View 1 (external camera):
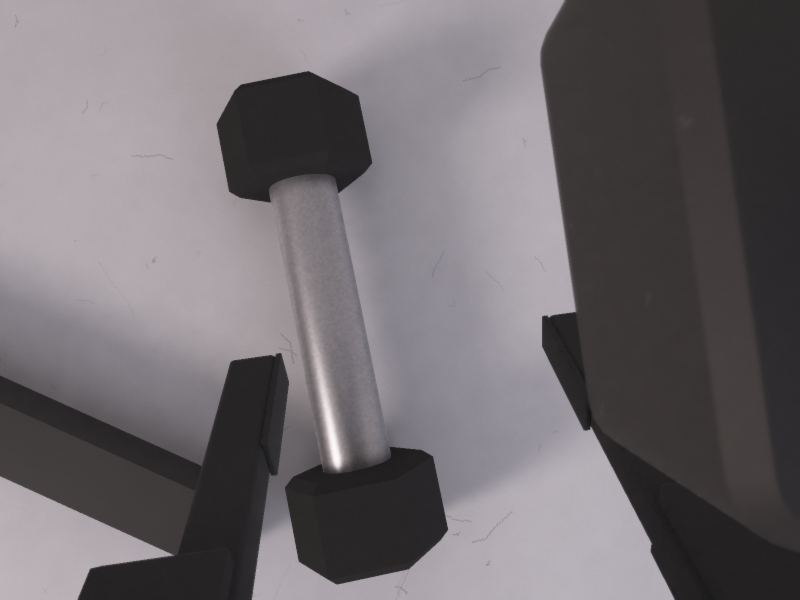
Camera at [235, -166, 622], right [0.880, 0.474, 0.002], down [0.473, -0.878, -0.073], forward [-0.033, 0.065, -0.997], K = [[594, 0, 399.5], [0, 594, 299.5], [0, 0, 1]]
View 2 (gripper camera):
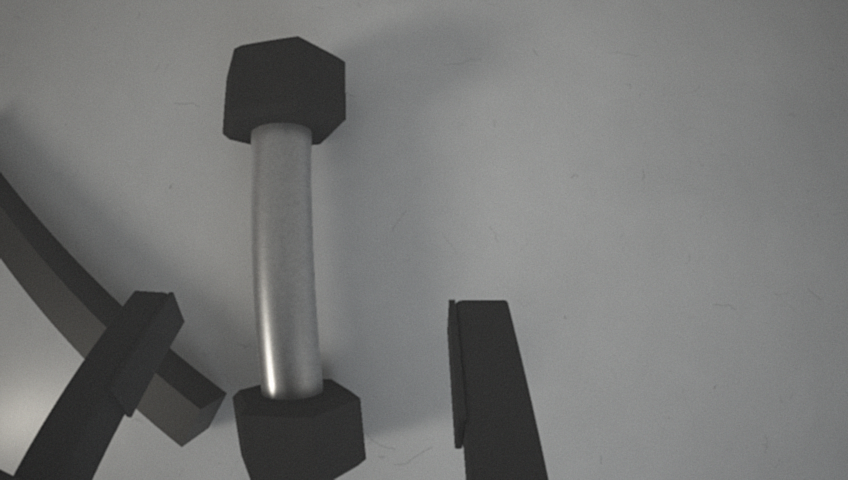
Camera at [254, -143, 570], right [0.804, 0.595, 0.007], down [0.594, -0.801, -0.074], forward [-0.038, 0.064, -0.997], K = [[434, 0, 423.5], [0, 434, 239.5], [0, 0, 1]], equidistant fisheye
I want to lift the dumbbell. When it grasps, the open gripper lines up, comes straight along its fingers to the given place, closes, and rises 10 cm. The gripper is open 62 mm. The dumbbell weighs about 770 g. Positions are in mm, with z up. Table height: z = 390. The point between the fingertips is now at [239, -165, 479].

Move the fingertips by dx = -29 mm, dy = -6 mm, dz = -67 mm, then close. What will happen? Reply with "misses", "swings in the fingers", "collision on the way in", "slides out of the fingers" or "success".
success
